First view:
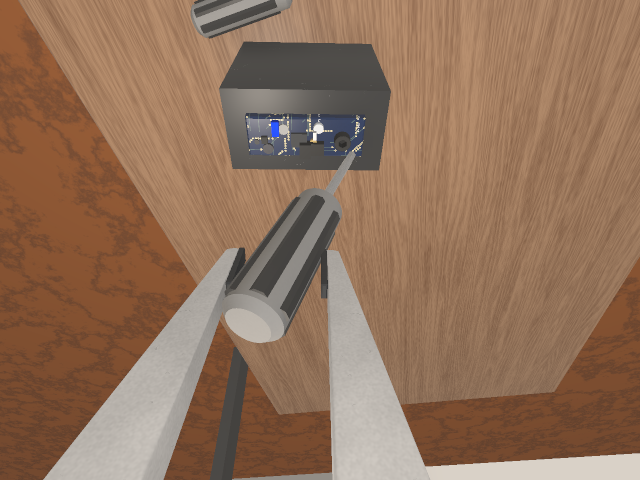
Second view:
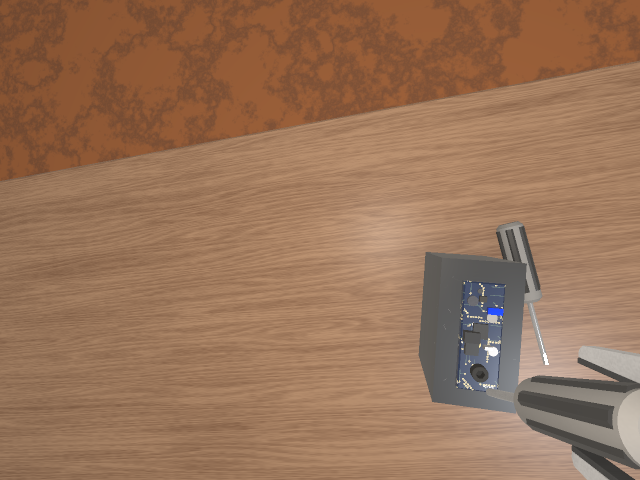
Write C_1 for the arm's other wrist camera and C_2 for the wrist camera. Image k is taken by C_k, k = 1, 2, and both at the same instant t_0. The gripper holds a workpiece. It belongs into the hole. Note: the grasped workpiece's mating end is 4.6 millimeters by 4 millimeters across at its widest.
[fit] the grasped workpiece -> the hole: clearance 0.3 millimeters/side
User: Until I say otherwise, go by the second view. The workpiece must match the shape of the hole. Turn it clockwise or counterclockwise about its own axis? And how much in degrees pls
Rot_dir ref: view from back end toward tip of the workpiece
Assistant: Can't tell exactly from this view: probably between 9° clockwise and 22° counterclockwise. I'd look again from closer, or from another side.
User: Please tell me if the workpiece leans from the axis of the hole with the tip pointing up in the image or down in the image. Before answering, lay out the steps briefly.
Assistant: Tip at (489, 392)
50 mm back along its center line: (528, 401)
If it were straight, that would be at (520, 438)
The difference has a component of 34.9 px up in the image
At about 2.14 px/mm, that's 34.9 / 2.14 = 16.3 mm
Its back end leans asin(16.3 / 50) = 19° that way, so its tip points down in the image
Answer: Down
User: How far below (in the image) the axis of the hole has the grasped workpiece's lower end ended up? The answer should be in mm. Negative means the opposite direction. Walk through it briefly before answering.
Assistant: Tip at (489, 392), hole at (480, 374)
Gap along the axis ≈ 15.2 mm
Pushed straight in, it lands at (482, 382)
Its miss has a component of 7.0 px down in the image
Scale that way ≈ 1.55 px/mm
Offset = 7.0 / 1.55 = 4.5 mm
Answer: +4.5
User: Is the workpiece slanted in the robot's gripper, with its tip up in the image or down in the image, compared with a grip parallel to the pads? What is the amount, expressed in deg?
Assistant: 18° down
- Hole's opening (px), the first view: (342, 144)
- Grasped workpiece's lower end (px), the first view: (352, 154)
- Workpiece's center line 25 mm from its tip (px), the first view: (340, 174)
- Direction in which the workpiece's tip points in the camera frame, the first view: [0.32, -0.59, 0.74]
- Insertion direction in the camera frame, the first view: [-0.01, -0.68, 0.73]
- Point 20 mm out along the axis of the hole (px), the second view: (489, 387)
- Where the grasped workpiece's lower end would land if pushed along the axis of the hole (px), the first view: (350, 142)
